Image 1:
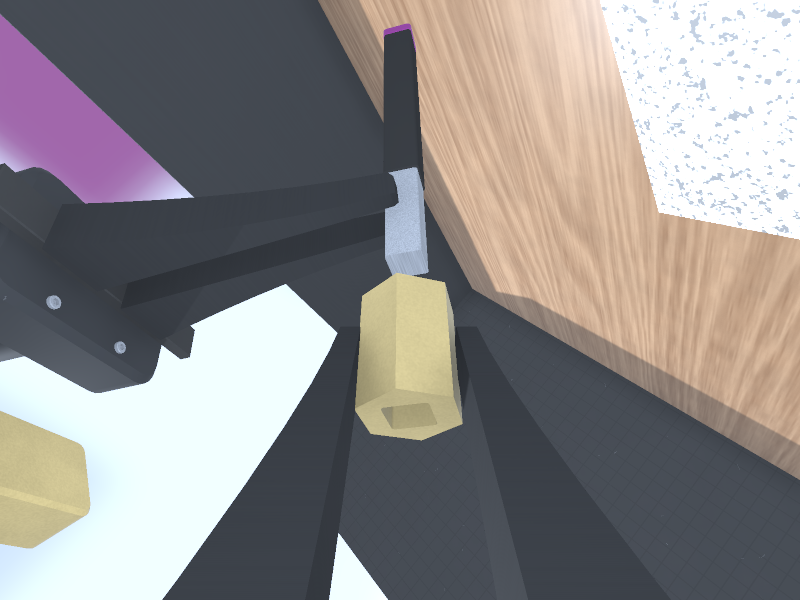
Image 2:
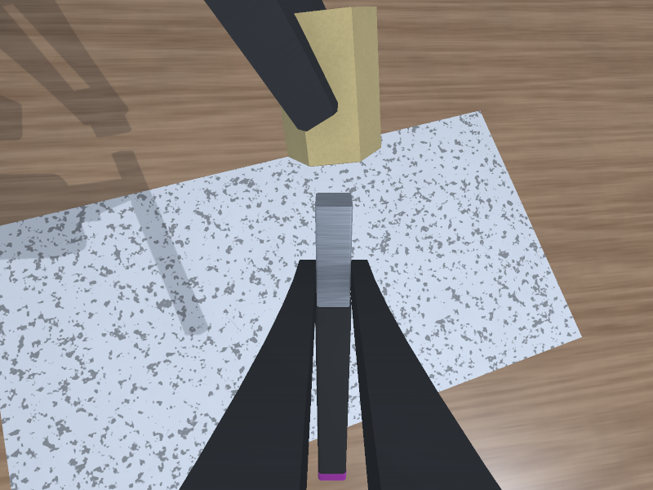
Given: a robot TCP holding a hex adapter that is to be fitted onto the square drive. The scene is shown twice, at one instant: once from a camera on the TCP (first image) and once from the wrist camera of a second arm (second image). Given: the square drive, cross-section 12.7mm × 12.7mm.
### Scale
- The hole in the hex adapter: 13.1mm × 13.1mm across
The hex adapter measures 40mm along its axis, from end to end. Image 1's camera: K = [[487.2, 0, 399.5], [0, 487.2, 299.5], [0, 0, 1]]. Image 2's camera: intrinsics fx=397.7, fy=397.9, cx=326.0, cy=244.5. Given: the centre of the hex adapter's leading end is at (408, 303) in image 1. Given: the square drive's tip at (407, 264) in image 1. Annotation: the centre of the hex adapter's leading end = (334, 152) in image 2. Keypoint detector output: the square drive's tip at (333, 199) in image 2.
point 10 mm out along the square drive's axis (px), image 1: (407, 288)
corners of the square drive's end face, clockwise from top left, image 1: (384, 256), (421, 249), (428, 272), (393, 278)
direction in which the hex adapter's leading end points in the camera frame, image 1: [0.00, -0.76, 0.65]
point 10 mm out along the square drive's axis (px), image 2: (333, 171)
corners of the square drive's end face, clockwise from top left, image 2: (315, 192), (351, 192), (353, 206), (314, 206)
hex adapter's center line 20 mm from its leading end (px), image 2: (328, 87)
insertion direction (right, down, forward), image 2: [0.00, 0.88, 0.47]
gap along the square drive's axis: 16 mm
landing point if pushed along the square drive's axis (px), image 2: (334, 199)
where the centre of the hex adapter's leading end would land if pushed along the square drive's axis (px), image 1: (407, 264)

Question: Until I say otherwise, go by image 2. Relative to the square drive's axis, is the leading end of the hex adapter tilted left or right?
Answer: right

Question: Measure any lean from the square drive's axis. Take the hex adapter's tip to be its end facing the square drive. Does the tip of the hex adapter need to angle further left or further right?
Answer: Further left

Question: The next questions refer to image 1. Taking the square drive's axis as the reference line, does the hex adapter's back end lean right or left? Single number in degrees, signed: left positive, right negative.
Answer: 1
